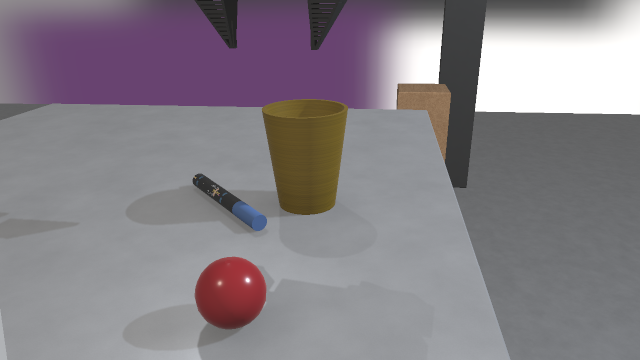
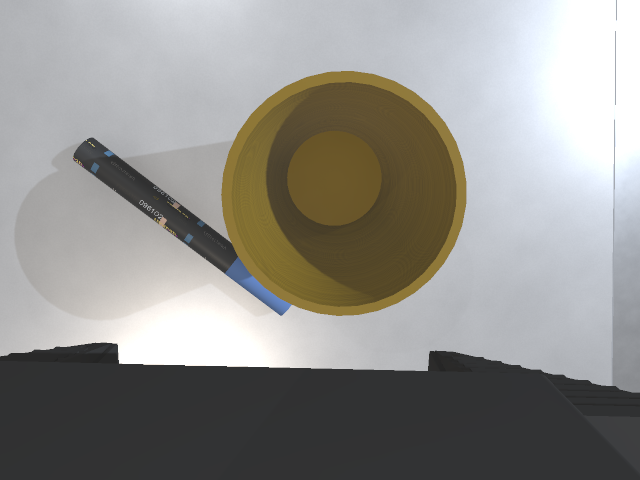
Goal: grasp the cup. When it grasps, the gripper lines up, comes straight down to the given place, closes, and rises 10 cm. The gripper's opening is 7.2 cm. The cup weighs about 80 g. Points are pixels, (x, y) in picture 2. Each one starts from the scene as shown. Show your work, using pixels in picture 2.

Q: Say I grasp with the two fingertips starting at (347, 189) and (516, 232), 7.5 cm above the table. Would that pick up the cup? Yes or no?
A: Way in: clear.
The fingers overlap it by 2.7 cm from their tips.
Width at the pads: 0.6 cm
Once gripped, the pads press on it about 10° from head-on.
Weight: about 80 g
Center of mass: (337, 186), 3.9 cm horizontally from the middle of where it's gripped
The pads can hold that.
Answer: Yes

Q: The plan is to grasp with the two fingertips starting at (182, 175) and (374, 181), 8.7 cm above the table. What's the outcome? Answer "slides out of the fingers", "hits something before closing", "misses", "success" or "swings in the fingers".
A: Way in: clear.
The fingers overlap it by 1.6 cm from their tips.
Width at the pads: 0.4 cm
Once gripped, the pads press on it head-on.
Weight: about 80 g
Center of mass: (337, 186), 4.0 cm horizontally from the middle of where it's gripped
The pads can hold that.
Answer: success
